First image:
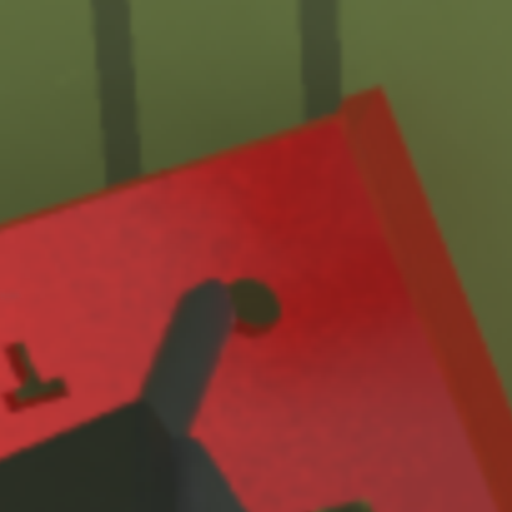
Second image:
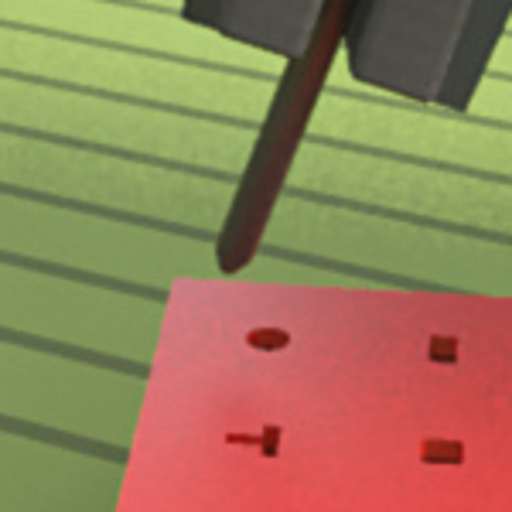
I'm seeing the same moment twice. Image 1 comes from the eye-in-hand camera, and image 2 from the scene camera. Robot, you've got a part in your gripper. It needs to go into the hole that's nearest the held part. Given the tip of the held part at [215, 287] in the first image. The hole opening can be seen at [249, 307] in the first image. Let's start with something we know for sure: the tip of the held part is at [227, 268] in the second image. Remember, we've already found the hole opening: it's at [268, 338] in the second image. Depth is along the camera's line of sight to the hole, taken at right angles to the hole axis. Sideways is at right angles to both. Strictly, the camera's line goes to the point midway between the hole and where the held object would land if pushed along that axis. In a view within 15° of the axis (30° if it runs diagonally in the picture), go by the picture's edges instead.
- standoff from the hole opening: 7.3 mm
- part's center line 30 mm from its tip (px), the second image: [318, 39]
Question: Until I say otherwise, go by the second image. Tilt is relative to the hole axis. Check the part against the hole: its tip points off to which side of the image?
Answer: Left
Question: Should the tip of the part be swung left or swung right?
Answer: It should be swung right.
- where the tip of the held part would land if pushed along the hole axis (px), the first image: [239, 248]
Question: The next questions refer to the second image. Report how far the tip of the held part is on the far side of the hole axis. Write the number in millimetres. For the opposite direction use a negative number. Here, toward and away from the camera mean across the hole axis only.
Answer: 1.5
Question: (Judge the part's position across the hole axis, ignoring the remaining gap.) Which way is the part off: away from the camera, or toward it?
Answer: away
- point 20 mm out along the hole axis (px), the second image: [272, 164]
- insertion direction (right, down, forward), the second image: [-0.02, 0.90, 0.43]
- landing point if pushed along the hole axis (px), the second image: [226, 330]
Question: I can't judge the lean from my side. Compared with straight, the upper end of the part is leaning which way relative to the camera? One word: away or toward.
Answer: toward
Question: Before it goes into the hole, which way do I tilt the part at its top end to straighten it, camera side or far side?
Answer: Far side
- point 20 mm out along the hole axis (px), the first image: [179, 426]
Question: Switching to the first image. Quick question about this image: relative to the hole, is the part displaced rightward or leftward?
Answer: It's displaced leftward.
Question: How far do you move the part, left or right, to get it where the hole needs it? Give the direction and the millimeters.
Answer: 2.7 mm right
